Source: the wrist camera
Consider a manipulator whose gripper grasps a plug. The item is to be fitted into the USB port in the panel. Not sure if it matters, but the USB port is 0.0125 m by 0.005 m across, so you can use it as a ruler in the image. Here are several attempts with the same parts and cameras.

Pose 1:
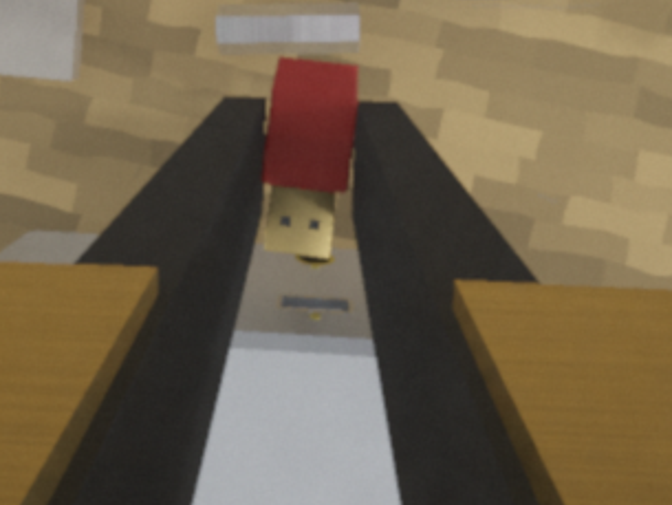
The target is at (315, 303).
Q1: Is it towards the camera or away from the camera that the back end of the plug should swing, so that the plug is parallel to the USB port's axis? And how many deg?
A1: Towards, 9 deg
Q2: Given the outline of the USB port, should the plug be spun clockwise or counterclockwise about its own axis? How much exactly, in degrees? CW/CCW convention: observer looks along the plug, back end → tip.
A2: 0 deg
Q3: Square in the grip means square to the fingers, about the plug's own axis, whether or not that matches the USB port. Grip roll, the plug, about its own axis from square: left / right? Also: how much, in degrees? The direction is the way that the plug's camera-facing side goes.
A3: 0 deg
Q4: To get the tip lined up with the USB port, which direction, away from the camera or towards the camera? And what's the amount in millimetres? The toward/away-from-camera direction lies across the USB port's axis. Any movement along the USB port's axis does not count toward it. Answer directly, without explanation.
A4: Towards, 1 mm
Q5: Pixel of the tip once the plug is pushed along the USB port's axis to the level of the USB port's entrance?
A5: (293, 300)
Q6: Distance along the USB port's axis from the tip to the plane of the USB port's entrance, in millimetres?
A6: 9 mm

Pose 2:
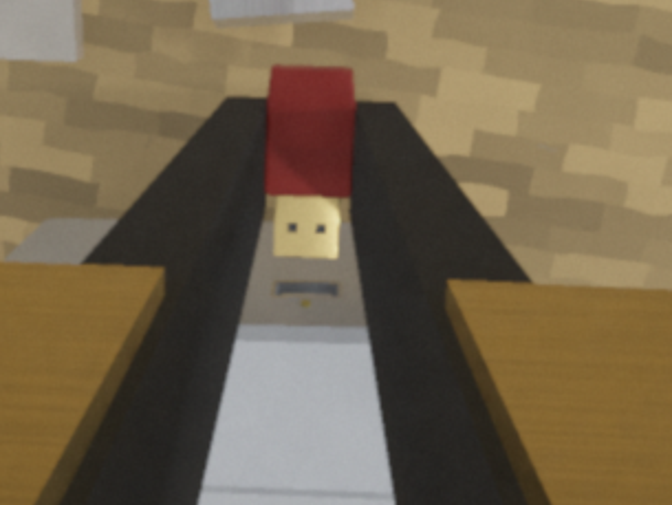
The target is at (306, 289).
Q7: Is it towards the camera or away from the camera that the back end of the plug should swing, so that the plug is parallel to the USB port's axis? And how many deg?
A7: Towards, 5 deg
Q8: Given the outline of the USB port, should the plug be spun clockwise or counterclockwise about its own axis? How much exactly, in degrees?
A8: Clockwise, 2 deg
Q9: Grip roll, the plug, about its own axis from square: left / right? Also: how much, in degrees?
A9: 0 deg
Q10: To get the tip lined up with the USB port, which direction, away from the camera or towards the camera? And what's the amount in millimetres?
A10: Away, 3 mm
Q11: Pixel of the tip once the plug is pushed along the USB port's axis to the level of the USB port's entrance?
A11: (306, 297)
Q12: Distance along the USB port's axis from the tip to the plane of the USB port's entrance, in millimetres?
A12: 9 mm

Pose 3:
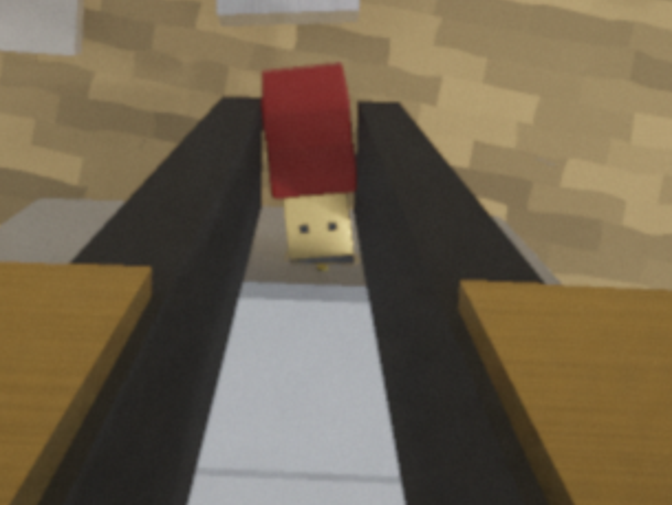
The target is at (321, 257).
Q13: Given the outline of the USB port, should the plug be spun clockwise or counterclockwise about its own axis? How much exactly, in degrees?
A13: 0 deg
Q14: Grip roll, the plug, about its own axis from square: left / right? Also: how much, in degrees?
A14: 0 deg
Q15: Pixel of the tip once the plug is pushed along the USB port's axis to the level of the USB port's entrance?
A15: (321, 257)
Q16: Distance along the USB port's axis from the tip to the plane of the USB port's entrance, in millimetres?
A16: 1 mm

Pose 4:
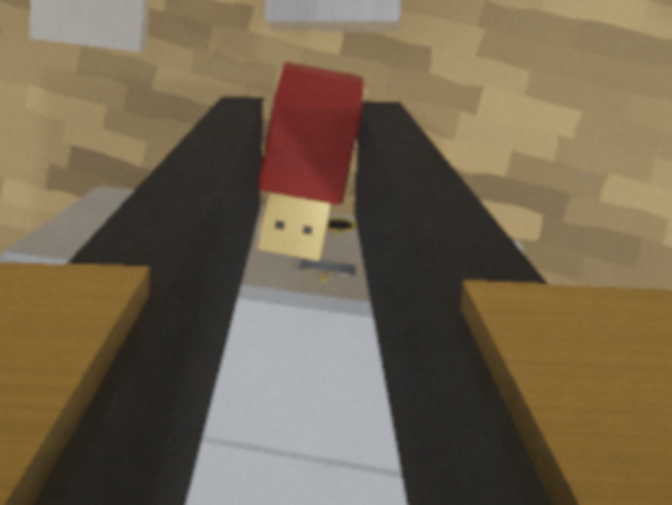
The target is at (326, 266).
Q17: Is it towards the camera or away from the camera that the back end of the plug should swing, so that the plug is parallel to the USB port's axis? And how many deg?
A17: Away, 1 deg
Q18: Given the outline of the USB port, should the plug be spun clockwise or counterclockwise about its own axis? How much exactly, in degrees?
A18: Clockwise, 8 deg
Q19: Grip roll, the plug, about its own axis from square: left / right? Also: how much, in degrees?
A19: 0 deg
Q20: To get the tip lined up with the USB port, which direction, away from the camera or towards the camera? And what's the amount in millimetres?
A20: Away, 11 mm
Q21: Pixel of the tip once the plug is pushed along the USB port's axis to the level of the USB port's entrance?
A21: (286, 290)
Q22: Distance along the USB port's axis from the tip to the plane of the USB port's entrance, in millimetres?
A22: 8 mm

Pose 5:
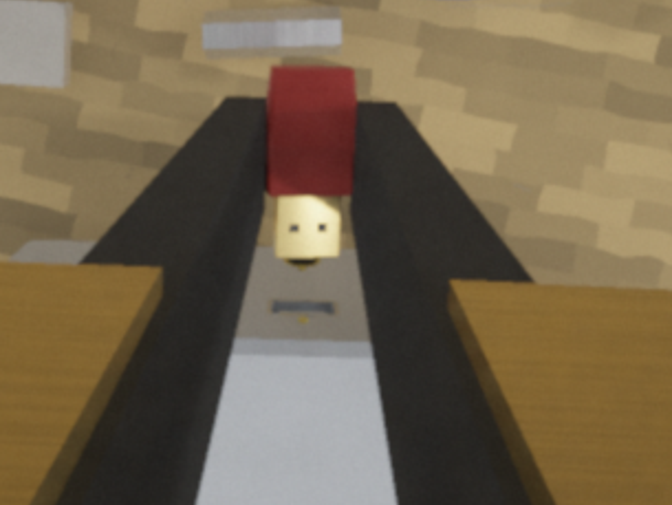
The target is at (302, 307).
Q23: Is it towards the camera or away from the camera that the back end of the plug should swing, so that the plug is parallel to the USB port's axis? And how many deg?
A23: Towards, 1 deg
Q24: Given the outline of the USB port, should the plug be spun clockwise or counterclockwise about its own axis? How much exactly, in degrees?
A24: Clockwise, 8 deg
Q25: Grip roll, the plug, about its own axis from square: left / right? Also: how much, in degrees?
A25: Right, 9 deg
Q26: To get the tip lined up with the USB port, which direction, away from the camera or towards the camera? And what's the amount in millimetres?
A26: Away, 4 mm
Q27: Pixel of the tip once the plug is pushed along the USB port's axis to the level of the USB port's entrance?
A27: (303, 318)
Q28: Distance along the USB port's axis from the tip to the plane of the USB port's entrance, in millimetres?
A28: 13 mm

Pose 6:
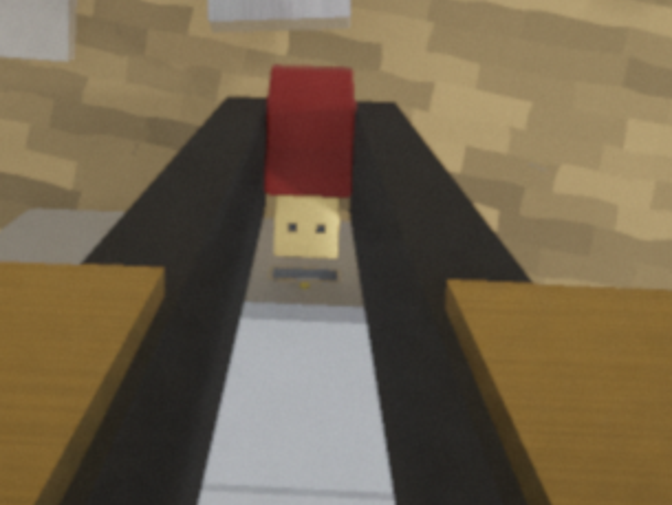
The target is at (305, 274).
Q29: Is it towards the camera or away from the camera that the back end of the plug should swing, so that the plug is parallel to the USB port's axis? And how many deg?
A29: 0 deg
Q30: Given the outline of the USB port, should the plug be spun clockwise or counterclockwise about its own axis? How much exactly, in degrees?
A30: 0 deg
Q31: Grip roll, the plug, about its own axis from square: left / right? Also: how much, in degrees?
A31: 0 deg
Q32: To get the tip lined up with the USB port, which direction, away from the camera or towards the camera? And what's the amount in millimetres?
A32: 0 mm
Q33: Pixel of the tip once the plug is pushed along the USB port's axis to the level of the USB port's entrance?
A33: (305, 274)
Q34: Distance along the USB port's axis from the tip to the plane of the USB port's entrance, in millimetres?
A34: 4 mm

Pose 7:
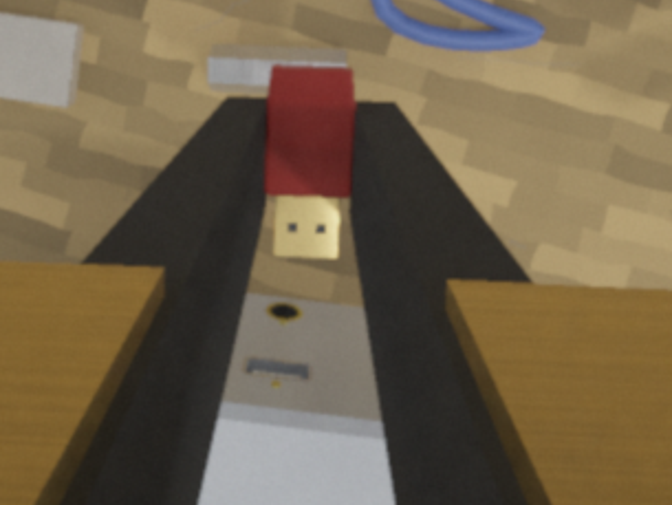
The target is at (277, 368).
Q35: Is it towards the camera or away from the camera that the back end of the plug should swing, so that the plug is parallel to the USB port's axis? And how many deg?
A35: 0 deg
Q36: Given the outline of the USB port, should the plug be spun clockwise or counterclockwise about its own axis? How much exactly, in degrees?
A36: Clockwise, 1 deg
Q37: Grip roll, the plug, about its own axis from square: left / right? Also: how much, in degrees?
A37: 0 deg
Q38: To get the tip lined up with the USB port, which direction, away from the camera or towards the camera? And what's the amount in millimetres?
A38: Away, 3 mm
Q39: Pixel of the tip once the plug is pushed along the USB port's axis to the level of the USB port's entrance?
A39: (291, 380)
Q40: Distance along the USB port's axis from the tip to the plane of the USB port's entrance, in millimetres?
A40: 26 mm

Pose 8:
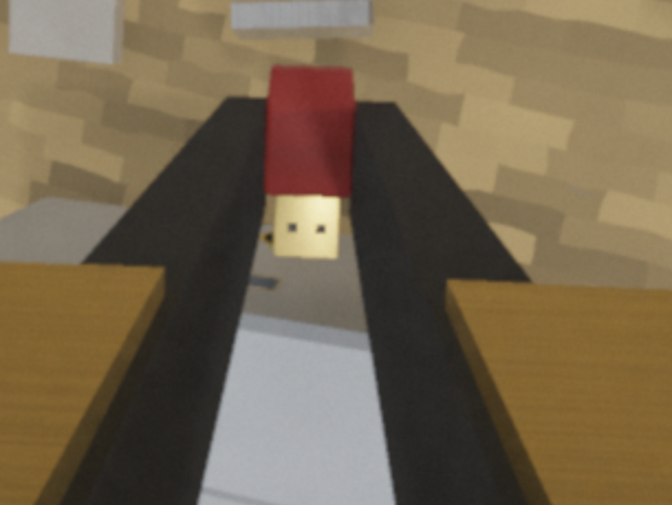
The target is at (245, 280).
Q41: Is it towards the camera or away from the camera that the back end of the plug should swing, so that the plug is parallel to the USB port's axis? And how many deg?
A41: 0 deg
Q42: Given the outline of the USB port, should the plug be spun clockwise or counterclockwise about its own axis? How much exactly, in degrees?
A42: Clockwise, 13 deg
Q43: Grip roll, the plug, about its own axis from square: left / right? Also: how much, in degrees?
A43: 0 deg
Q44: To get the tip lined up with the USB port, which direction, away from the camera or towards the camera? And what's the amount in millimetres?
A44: Away, 2 mm
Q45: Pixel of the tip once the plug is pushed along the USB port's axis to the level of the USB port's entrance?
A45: (304, 286)
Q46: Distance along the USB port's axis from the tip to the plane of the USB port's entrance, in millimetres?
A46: 7 mm
